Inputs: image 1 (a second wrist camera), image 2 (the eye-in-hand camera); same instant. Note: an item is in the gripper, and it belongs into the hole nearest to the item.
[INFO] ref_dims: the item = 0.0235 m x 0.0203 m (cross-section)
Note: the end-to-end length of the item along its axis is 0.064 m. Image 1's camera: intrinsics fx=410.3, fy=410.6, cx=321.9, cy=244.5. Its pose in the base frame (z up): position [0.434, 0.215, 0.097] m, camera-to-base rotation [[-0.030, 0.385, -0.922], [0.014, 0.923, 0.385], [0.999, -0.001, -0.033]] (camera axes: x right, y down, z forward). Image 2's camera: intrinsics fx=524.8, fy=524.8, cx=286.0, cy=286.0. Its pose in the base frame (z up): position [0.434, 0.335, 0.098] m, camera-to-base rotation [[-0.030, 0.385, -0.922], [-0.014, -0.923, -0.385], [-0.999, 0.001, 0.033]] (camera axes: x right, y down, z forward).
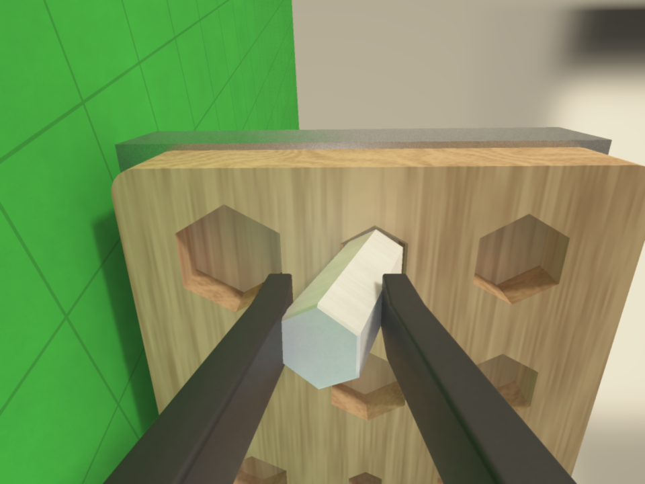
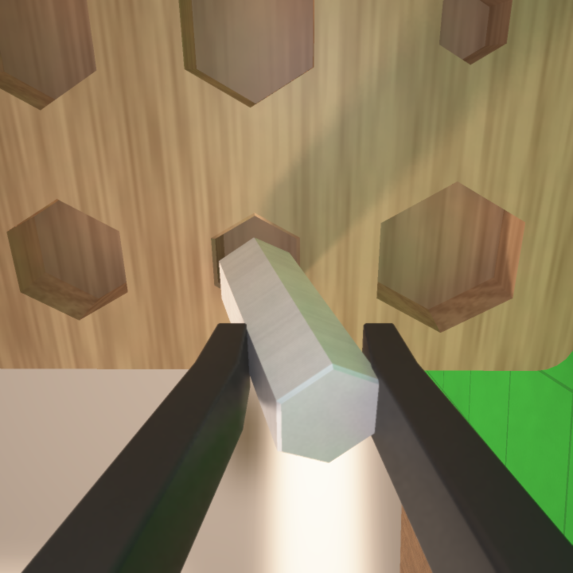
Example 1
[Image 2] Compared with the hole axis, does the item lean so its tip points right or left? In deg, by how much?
Left, 18 degrees
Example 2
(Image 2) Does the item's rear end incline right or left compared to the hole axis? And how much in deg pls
Right, 18 degrees
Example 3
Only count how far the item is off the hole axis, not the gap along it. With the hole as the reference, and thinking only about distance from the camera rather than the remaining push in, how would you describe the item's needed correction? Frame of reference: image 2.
Closer to the camera
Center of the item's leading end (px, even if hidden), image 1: (375, 258)
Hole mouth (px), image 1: (373, 261)
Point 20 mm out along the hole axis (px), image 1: (378, 286)
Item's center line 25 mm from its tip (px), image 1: (358, 284)
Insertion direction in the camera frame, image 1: [0.03, -0.39, 0.92]
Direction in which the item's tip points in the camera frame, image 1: [0.33, -0.30, 0.90]
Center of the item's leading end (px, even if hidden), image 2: (254, 274)
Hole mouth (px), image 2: (256, 262)
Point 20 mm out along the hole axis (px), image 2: (249, 288)
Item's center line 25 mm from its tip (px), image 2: (277, 316)
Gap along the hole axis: 3 mm
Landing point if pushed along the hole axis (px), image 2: (255, 270)
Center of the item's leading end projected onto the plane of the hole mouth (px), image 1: (374, 255)
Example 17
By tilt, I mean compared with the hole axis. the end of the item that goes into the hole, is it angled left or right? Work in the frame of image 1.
right
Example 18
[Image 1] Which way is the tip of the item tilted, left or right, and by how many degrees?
Right, 16 degrees
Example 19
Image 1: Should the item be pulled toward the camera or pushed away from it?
pushed
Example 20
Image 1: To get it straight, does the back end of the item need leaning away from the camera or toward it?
Away from the camera
